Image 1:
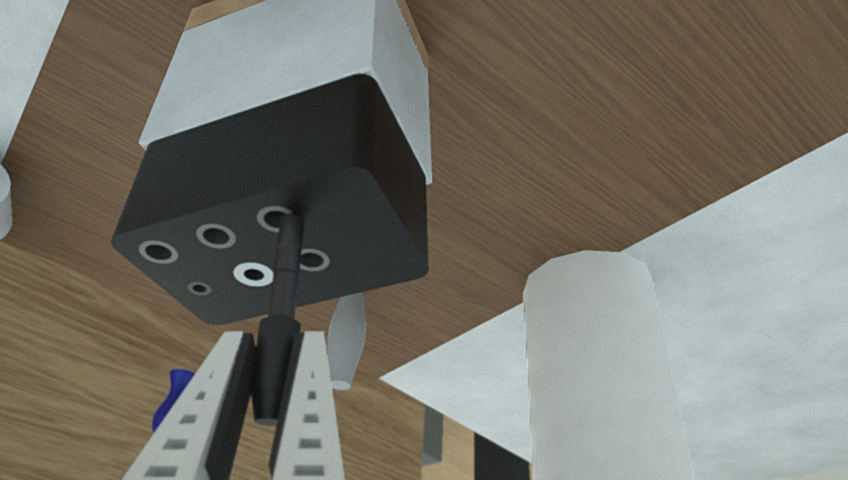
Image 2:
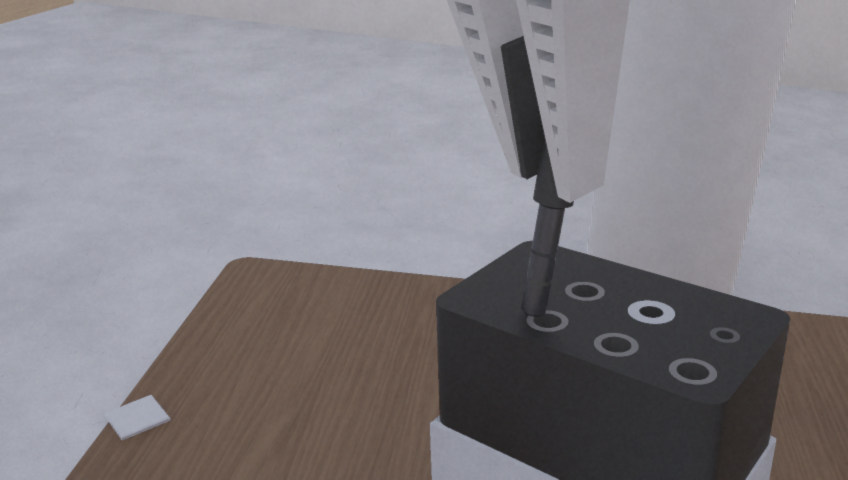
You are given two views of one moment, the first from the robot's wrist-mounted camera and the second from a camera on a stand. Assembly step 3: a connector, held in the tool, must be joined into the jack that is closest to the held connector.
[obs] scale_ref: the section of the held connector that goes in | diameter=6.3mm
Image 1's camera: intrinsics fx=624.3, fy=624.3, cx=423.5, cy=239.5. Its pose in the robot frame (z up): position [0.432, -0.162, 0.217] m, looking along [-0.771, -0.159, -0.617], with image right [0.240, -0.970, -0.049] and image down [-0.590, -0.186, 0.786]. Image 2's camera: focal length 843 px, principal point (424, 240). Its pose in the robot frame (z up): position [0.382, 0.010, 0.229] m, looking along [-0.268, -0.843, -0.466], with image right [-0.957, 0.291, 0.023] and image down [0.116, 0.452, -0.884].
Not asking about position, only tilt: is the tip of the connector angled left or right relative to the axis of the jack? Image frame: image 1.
left
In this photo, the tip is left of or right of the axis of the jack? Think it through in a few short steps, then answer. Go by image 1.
Tip at (292, 217), jack at (277, 219)
Gap along the axis ≈ 0.5 mm
Pushed straight in, it lands at (293, 216)
Its miss has a component of 15.3 px right
Scale that way ≈ 3.88 px/mm
Offset = 15.3 / 3.88 = 3.9 mm
So: right
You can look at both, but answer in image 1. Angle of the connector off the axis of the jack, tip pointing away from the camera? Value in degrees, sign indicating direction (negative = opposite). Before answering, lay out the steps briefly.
If it were straight, the connector would be seen about 49° from end-on
It's seen about 59° from end-on
Its back end leans 59 - 49 = 10° away from the camera, so its tip points towards the camera
So: -10
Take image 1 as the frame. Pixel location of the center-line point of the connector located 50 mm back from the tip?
(270, 408)
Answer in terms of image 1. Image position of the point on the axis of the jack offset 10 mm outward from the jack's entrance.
(272, 248)
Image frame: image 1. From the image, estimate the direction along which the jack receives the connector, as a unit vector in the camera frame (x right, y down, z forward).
[-0.02, -0.77, 0.64]
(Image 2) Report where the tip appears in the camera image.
(532, 312)
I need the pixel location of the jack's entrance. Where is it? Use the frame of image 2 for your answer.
(547, 320)
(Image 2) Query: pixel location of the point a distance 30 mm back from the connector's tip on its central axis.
(553, 201)
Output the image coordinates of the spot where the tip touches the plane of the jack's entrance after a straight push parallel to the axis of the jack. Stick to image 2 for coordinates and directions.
(532, 314)
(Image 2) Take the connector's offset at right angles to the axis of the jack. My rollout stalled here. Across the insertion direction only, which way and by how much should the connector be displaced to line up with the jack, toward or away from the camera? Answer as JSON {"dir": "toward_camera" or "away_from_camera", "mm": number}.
{"dir": "toward_camera", "mm": 2.7}
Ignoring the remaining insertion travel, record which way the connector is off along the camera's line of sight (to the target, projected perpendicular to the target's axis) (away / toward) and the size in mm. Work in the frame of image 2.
Away, 2.7 mm
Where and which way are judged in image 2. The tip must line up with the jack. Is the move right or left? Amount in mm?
right, 3.7 mm
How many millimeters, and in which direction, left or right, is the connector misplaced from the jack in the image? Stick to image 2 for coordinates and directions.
3.7 mm, left
